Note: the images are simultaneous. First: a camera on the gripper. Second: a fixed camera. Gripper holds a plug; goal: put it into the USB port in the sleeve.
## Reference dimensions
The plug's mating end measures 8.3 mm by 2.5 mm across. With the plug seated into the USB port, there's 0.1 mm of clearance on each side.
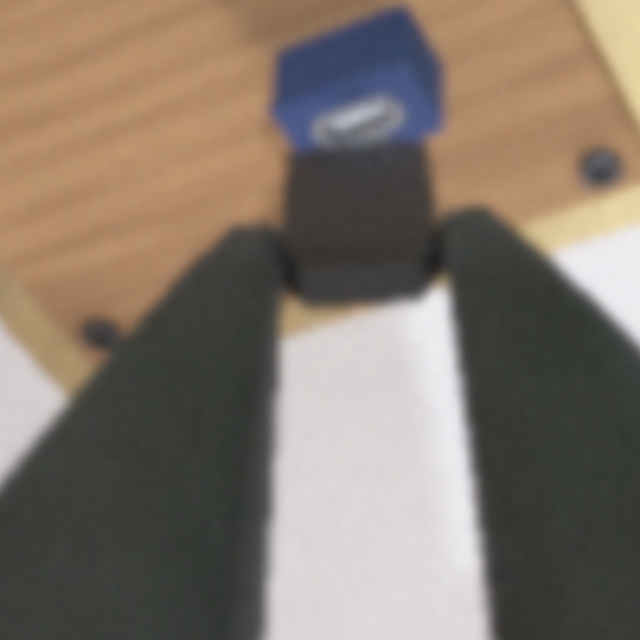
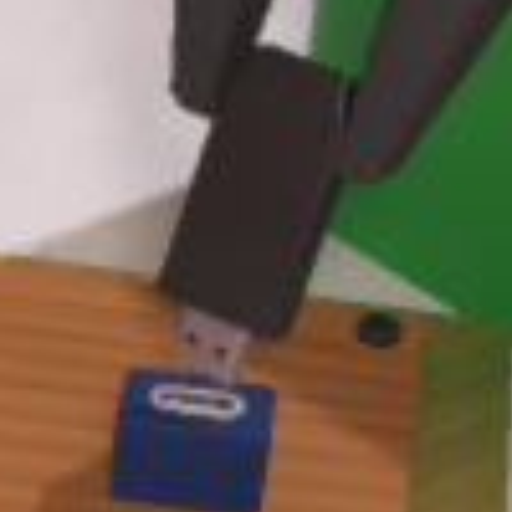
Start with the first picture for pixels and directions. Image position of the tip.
(357, 145)

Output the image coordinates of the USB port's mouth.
(357, 122)

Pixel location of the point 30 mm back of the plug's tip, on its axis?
(361, 257)

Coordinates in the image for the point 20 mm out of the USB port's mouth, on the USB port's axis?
(351, 250)

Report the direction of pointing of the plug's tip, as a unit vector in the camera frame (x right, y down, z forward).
[0.05, -0.34, 0.94]

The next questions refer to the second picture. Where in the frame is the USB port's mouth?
(197, 401)

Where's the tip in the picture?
(201, 372)

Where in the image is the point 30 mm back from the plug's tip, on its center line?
(289, 118)

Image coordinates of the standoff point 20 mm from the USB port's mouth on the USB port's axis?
(213, 247)

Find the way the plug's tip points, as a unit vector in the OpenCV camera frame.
[-0.33, 0.92, 0.23]

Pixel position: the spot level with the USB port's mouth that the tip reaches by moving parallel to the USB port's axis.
(198, 401)

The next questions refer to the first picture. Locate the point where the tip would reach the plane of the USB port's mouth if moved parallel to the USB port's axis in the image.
(358, 122)

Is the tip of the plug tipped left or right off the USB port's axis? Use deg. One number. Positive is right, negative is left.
-2

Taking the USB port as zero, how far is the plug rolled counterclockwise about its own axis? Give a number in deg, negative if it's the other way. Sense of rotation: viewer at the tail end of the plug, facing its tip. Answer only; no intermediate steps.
-22

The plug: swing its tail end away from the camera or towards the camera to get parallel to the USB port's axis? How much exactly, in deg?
Away, 21°
